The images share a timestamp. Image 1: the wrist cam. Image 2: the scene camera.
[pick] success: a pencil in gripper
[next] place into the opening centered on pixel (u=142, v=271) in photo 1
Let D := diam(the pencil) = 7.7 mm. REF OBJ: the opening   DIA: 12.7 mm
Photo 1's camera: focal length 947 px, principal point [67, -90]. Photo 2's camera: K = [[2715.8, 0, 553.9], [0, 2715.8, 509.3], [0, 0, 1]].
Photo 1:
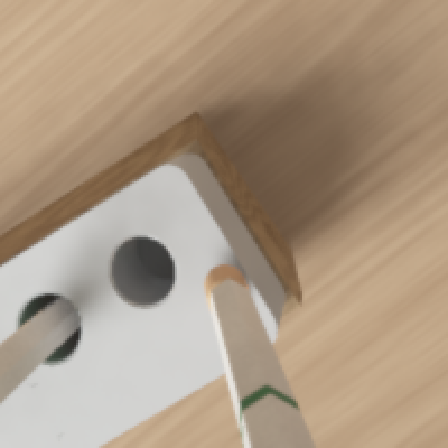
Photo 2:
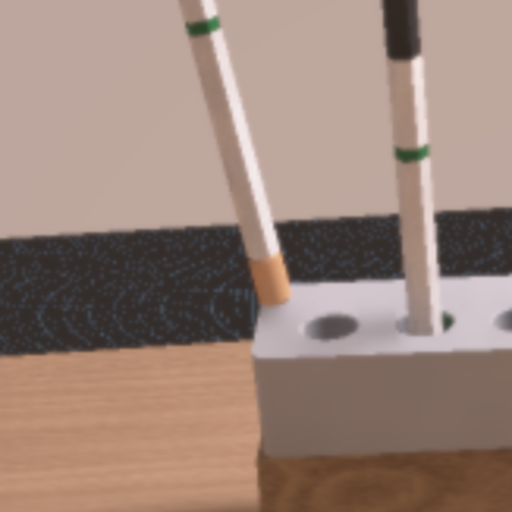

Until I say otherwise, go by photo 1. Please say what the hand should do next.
Swing the pencil's back end 11.3° left, pivoting on its leading end. Move the pencil 16 mm left. Then guide it straight in.
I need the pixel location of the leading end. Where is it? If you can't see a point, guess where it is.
[224, 284]
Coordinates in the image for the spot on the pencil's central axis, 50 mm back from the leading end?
[254, 374]
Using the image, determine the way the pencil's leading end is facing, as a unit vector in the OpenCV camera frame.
[0.09, 0.15, 0.98]
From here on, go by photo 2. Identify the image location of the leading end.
[276, 302]
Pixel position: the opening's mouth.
[329, 326]
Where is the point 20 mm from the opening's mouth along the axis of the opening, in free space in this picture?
[321, 248]
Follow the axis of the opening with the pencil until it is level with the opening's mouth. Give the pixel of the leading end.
[277, 310]
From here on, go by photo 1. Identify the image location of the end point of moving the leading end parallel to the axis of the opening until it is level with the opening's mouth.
[226, 282]
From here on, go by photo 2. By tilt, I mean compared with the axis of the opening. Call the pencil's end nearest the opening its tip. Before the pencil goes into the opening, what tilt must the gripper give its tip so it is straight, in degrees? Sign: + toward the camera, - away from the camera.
-7.7°
